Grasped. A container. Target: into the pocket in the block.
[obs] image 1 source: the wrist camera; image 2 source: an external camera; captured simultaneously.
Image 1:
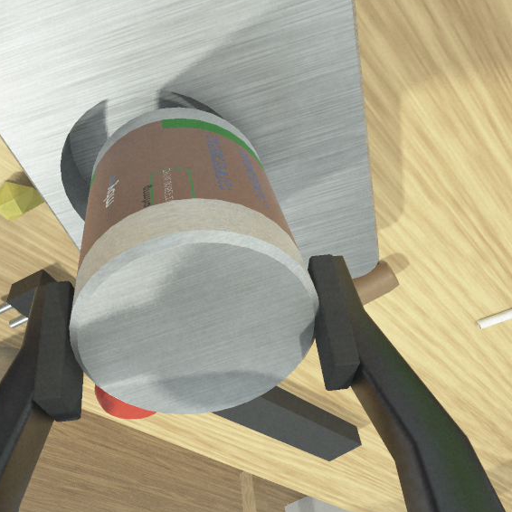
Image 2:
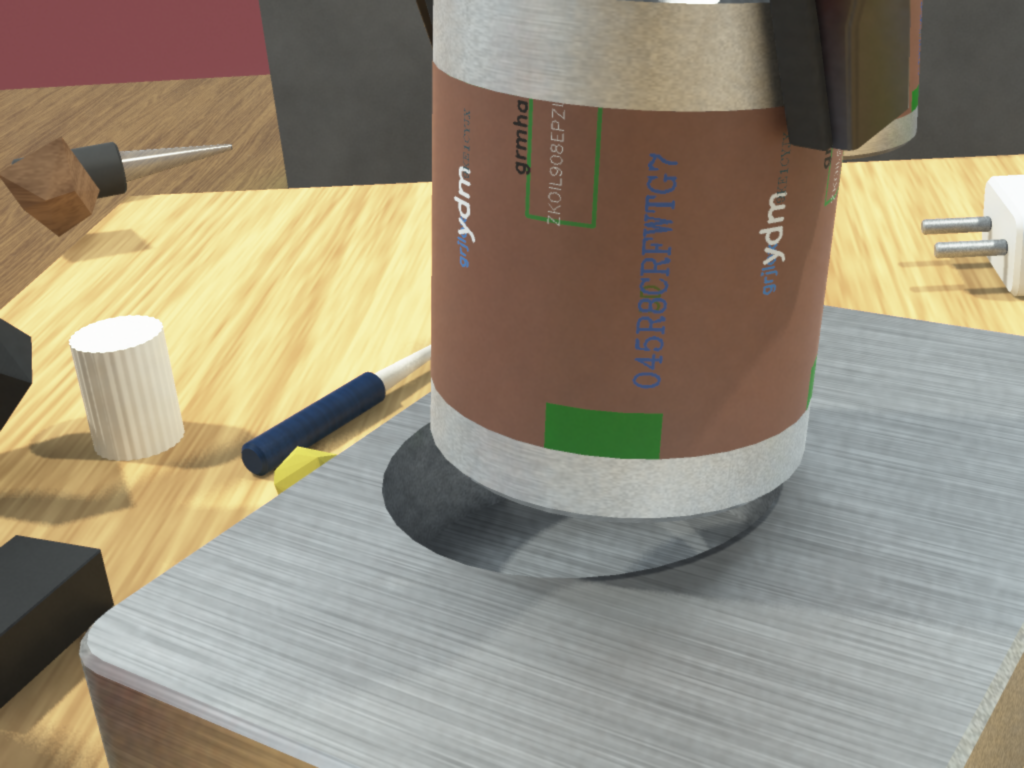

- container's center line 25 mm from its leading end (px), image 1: (184, 225)
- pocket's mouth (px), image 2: (581, 465)
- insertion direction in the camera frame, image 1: [-0.11, -0.71, 0.69]
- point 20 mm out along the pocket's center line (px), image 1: (157, 211)
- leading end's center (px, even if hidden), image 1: (180, 191)
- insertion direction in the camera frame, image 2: [0.08, 0.90, 0.43]
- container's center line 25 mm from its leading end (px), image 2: (624, 302)
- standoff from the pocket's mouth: 0.88 cm

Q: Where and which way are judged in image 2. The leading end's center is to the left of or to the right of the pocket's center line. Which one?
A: right

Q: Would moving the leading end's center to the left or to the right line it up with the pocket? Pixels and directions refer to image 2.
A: left
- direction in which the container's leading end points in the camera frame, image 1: [-0.17, -0.63, 0.75]
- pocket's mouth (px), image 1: (158, 181)
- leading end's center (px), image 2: (615, 435)
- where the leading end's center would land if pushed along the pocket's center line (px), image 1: (179, 178)

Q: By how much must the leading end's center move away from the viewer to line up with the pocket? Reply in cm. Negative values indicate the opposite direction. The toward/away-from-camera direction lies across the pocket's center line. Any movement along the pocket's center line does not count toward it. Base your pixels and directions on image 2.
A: 0.57

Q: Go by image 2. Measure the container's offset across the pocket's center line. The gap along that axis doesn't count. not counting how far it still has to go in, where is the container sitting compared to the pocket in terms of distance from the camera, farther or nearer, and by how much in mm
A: nearer, 5.7 mm
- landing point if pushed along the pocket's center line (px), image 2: (618, 479)

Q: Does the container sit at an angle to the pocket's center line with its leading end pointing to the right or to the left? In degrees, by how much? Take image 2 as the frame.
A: 6 degrees left

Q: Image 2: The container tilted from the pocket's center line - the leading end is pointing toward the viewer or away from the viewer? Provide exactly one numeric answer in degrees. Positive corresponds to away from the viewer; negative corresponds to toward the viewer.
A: -1
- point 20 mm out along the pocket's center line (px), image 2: (574, 366)
